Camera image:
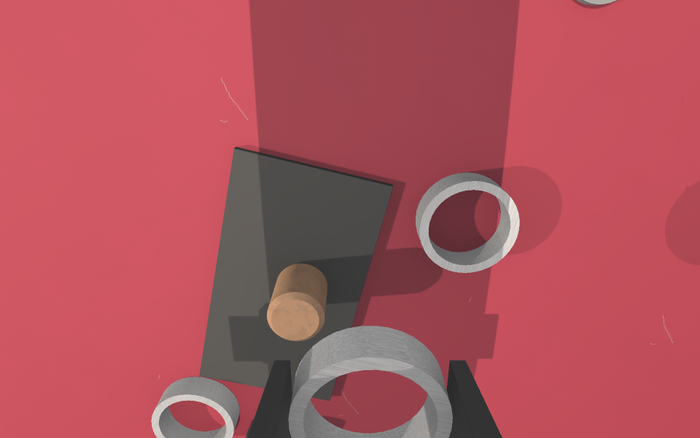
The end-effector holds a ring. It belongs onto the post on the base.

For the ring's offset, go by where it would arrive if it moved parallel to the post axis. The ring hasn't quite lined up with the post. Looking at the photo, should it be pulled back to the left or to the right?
It should be pulled back to the left.

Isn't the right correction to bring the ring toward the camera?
No
